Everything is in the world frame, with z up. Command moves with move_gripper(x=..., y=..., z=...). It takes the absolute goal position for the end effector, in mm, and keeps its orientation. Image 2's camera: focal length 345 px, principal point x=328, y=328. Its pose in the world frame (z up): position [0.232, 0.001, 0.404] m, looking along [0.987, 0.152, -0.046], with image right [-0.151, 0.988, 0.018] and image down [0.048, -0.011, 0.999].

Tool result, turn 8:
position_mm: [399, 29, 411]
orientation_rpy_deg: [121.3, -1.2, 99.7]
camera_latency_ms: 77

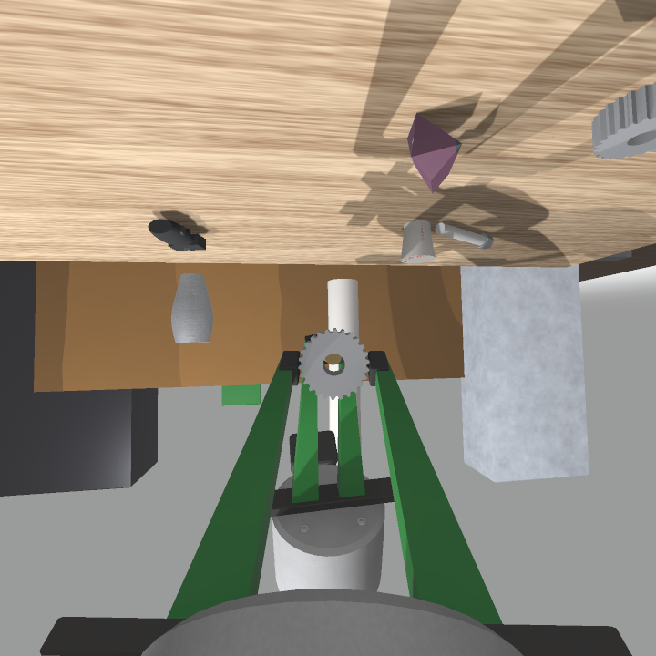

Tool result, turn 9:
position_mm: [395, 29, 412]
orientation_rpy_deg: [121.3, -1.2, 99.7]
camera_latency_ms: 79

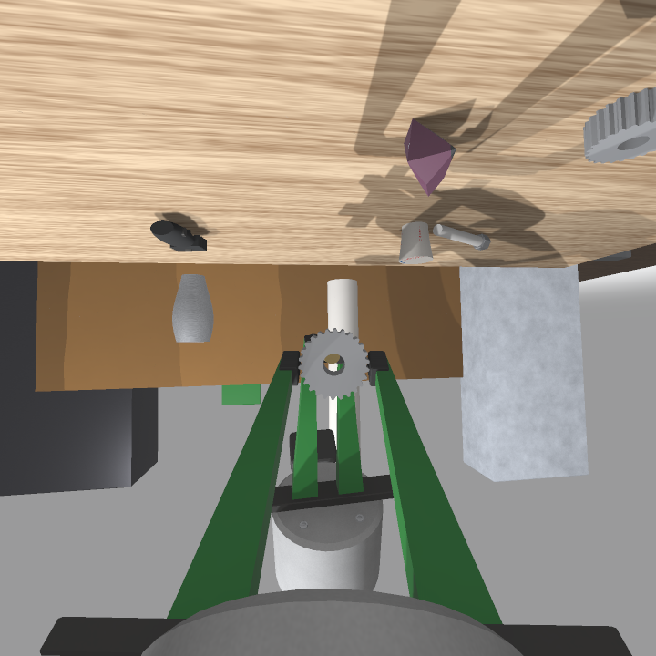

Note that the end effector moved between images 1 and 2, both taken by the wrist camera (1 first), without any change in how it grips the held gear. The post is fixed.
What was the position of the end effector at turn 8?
[399, 29, 411]

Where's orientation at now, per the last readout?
[121.3, -1.2, 99.7]
